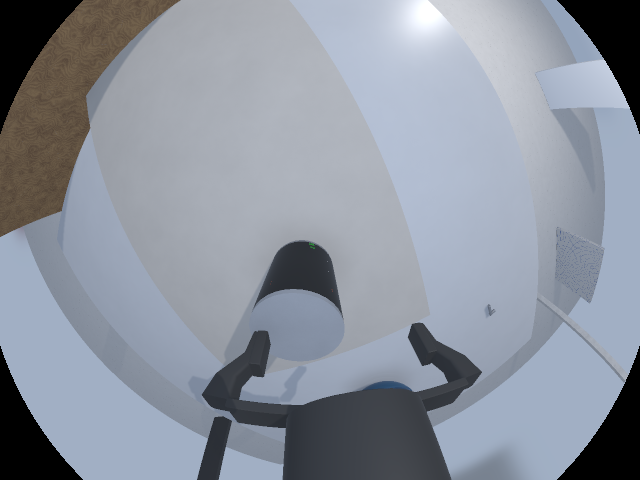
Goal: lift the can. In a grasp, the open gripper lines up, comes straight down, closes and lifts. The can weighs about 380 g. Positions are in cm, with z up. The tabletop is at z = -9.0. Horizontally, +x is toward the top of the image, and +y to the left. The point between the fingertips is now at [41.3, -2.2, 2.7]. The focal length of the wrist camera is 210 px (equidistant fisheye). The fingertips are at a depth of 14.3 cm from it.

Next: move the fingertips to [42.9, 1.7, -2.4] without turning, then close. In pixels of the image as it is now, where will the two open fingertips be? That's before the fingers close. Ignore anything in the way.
[237, 284] and [353, 283]

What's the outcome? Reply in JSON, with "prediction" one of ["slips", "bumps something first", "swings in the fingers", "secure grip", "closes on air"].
{"prediction": "secure grip"}

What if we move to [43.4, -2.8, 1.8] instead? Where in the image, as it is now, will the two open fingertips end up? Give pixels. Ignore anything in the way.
[276, 309] and [417, 302]

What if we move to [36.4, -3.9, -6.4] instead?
[300, 313] and [386, 309]

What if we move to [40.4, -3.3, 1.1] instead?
[286, 332] and [411, 324]
